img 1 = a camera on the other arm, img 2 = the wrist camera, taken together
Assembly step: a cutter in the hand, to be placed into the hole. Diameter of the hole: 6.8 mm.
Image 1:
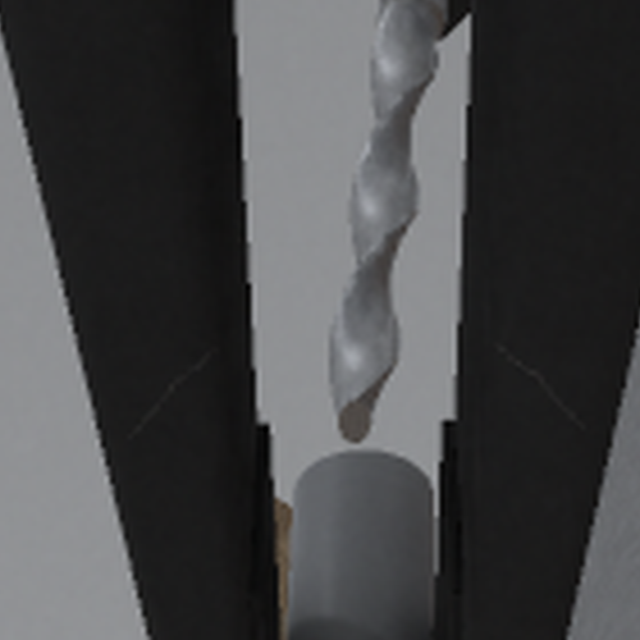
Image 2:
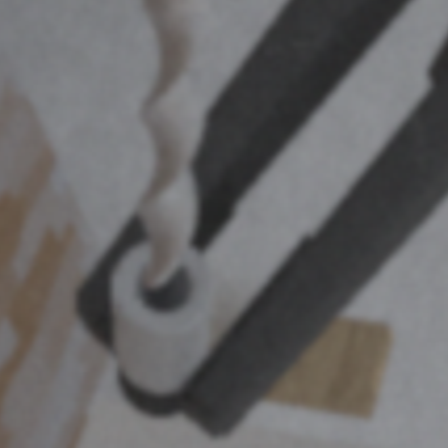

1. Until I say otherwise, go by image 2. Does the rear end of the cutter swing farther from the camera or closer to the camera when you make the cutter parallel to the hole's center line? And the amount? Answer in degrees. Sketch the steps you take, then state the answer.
Leading end at [162, 266]
30 mm back along its center line: [172, 92]
If it were straight, that would be at [164, 140]
The difference has a component of 50.5 px farther from the camera
At about 9.47 px/mm, that's 50.5 / 9.47 = 5.3 mm
Its rear end leans asin(5.3 / 30) = 10° that way, so its leading end points closer to the camera
=> 10° closer
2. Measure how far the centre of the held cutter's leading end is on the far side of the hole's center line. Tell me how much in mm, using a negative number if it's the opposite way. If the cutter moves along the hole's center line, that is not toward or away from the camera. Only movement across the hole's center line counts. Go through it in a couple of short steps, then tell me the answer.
Image 2: leading end at [162, 266], hole at [162, 284]
Image 1: leading end at [354, 422], hole at [363, 495]
Let g be the gap along the axis, d the offset away from image 2's camera, and s the offset to the right in image 2
s ≈ -0.1 mm
In image 2 it looks 2.0 mm out along the axis: 0.37 g + 0.93 d = 2.0
In image 1 it looks 6.1 mm out along the axis: 0.75 g + 0.52 d + 0.41 s = 6.1
Solving: g = 9.2 mm, d = -1.5 mm
=> -1.5
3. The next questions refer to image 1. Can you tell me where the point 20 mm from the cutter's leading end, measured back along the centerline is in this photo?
[381, 232]
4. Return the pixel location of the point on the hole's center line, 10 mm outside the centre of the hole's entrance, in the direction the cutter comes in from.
[366, 404]
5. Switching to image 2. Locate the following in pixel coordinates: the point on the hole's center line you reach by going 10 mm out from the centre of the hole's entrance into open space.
[163, 250]
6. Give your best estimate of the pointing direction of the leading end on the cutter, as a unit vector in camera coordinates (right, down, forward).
[0.00, 0.65, 0.76]
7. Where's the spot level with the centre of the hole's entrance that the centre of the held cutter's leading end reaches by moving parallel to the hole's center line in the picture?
[162, 297]
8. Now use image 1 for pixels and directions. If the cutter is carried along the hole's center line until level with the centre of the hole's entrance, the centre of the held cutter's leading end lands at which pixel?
[352, 506]
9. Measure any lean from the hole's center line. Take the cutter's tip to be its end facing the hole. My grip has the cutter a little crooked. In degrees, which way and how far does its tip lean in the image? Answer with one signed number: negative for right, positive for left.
5°
